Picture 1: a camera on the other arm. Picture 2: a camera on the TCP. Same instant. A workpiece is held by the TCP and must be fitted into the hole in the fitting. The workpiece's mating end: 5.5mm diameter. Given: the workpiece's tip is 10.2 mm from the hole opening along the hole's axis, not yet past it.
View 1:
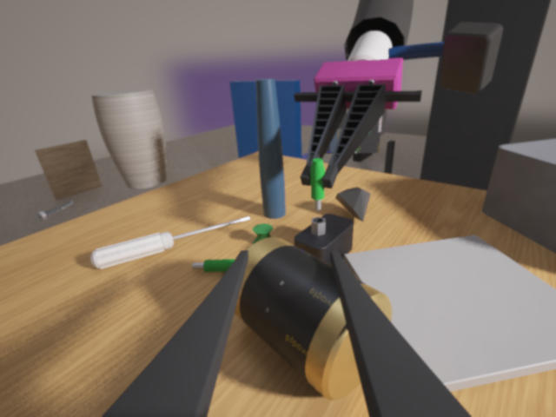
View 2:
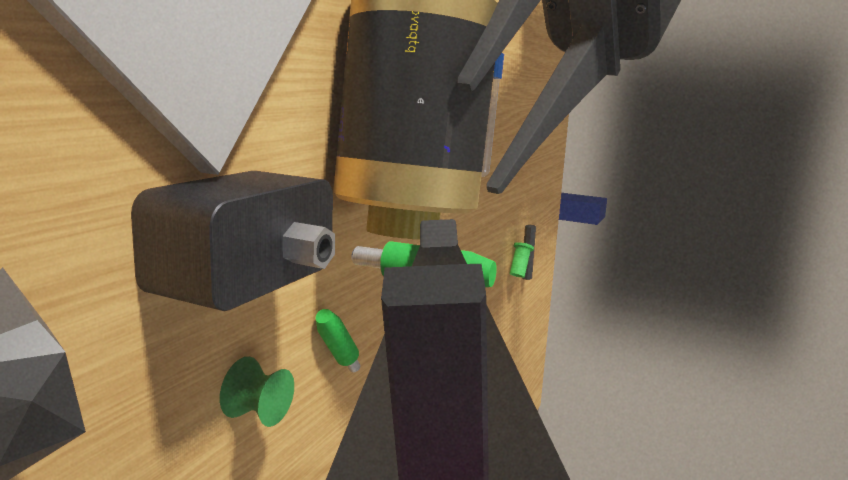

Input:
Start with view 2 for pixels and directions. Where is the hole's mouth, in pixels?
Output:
(324, 248)

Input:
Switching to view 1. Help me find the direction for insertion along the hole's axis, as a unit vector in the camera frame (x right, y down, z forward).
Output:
[0.06, 0.90, 0.44]

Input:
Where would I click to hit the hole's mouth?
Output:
(318, 220)

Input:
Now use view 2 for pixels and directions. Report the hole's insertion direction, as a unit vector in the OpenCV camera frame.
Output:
[-0.90, -0.15, 0.40]

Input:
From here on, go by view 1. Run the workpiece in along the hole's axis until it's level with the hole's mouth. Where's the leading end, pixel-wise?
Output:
(317, 220)

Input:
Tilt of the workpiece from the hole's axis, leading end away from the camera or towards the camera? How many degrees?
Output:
2.8° away

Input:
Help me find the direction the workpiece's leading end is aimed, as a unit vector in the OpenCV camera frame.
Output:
[0.06, 0.87, 0.48]

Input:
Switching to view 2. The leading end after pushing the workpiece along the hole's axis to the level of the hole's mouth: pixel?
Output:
(325, 249)

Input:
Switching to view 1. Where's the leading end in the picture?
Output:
(317, 209)

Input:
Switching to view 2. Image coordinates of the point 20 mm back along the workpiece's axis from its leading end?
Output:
(417, 263)

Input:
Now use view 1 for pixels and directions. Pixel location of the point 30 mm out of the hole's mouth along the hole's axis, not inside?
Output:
(318, 186)

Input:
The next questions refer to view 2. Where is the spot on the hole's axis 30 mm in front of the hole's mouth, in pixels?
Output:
(415, 264)

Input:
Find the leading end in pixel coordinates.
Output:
(354, 255)

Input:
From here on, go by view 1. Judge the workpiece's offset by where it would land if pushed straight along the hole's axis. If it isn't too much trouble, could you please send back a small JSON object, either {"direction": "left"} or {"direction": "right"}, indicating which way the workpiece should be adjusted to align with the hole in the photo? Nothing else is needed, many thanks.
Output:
{"direction": "right"}
